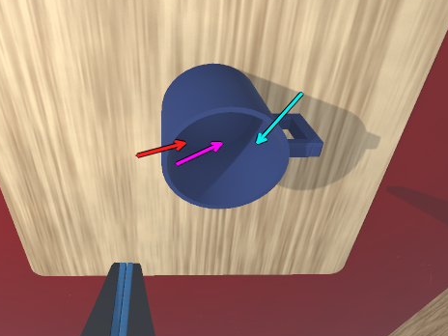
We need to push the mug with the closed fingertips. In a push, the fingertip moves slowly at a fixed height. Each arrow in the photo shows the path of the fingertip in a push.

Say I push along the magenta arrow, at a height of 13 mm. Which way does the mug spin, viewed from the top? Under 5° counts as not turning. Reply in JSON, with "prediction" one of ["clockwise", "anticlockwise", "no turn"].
{"prediction": "anticlockwise"}
